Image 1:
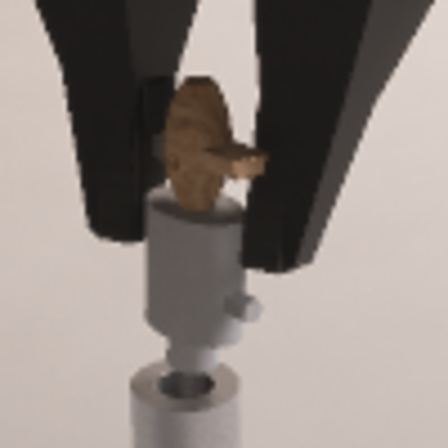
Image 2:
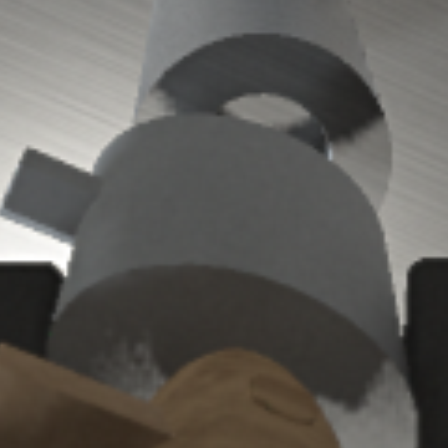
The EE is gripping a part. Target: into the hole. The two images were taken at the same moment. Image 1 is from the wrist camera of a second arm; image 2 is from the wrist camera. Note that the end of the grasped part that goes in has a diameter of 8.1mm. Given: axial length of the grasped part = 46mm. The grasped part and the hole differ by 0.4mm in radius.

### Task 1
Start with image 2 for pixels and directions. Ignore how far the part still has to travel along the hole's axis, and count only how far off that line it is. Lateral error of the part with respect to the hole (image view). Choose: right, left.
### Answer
Left
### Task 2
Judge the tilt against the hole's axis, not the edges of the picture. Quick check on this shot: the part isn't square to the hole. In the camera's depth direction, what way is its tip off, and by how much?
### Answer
Toward the camera, 3°
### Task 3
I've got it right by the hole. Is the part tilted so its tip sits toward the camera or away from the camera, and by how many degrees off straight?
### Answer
Tip toward the camera, 3°
